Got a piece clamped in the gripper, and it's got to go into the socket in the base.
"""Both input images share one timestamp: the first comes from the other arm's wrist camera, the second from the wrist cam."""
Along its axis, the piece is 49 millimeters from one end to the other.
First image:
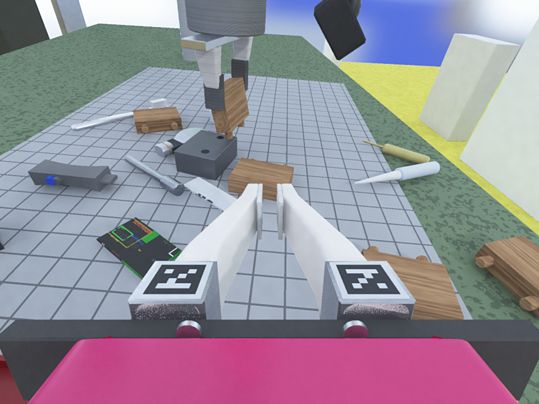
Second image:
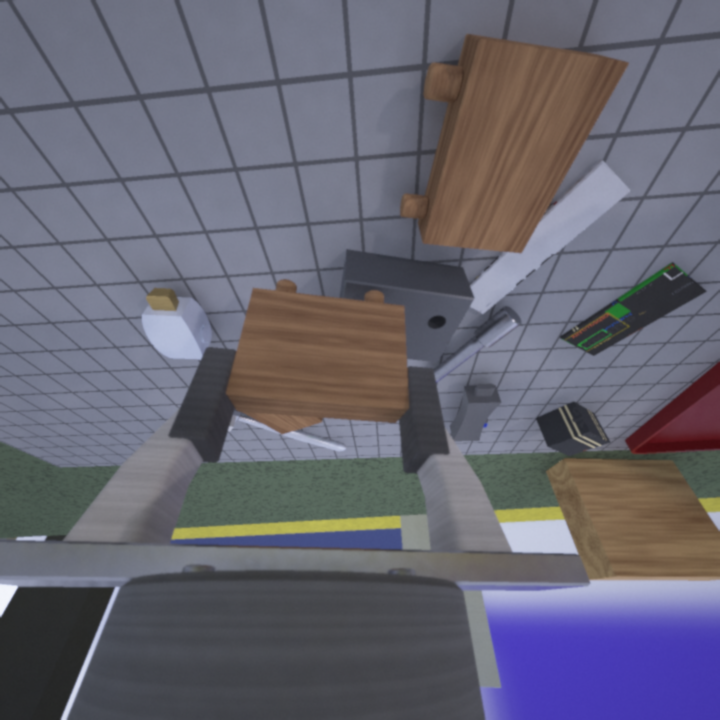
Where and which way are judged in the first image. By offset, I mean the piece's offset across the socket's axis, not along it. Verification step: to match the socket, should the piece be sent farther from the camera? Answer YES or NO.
NO

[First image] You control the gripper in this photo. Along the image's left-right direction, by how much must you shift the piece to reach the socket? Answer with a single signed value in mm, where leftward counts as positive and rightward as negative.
+23.8 mm

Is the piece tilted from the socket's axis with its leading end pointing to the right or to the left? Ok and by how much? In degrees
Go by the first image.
10.6° right

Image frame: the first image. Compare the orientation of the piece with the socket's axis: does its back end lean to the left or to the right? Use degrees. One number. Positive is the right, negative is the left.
-10.6

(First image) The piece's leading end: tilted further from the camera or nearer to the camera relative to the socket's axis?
nearer

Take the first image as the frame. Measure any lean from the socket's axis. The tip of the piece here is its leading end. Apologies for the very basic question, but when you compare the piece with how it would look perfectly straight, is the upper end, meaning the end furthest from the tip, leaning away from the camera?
Yes
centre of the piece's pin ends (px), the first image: [235, 131]
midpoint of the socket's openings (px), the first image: [213, 144]
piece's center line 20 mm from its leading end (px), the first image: [232, 113]
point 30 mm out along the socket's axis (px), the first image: [211, 115]
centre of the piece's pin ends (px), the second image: [331, 290]
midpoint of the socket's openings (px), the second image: [399, 317]
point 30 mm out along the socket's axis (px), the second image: [406, 371]
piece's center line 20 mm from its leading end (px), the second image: [327, 333]
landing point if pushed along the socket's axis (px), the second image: [331, 286]
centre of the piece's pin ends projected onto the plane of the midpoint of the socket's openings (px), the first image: [235, 134]
